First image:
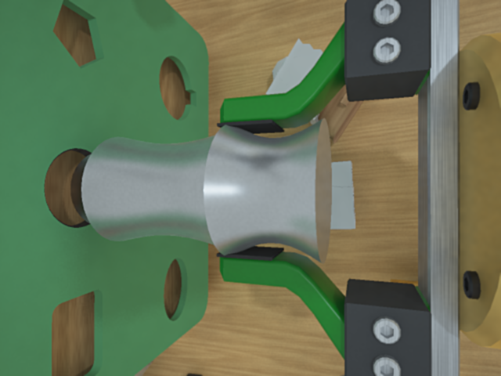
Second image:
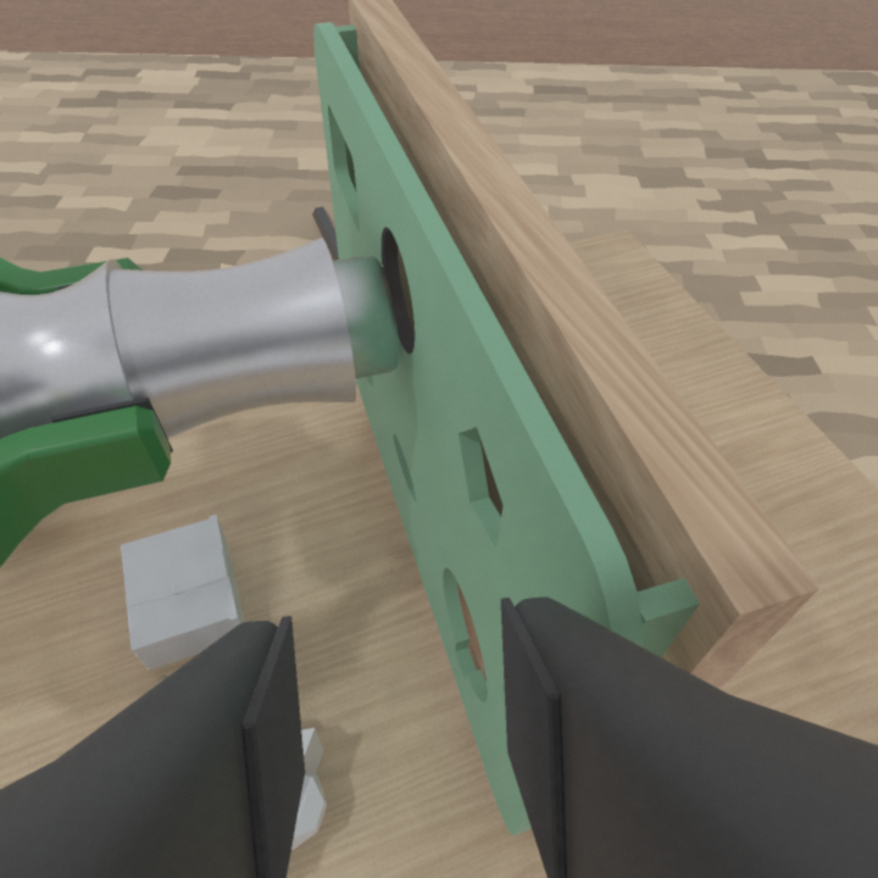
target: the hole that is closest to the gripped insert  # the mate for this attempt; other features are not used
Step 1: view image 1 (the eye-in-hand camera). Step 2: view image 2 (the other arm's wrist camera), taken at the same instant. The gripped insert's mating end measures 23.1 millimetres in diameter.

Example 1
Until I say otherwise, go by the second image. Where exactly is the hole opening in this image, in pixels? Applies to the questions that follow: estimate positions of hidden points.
[397, 292]
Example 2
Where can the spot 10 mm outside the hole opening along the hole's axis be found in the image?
[346, 301]
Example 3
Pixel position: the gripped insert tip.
[384, 313]
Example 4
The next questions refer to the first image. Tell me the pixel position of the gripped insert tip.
[99, 188]
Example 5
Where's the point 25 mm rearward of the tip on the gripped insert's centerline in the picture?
[166, 189]
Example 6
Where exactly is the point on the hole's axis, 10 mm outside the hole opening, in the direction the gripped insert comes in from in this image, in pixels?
[106, 188]
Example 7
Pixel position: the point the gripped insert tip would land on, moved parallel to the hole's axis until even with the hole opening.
[92, 188]
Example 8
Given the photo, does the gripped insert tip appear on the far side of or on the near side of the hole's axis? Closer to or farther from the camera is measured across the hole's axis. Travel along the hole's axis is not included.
far side
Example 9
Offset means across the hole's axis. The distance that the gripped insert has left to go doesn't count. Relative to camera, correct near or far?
Near
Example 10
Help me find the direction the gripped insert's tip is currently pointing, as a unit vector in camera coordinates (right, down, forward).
[-0.94, -0.01, 0.33]
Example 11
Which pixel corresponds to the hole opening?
[80, 188]
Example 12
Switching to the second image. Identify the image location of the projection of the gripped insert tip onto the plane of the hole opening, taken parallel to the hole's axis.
[397, 311]
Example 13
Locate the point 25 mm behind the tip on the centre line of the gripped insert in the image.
[256, 336]
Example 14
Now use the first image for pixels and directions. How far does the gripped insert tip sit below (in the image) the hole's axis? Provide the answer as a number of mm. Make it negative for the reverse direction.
0
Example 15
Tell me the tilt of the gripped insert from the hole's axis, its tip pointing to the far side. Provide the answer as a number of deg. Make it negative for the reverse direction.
1
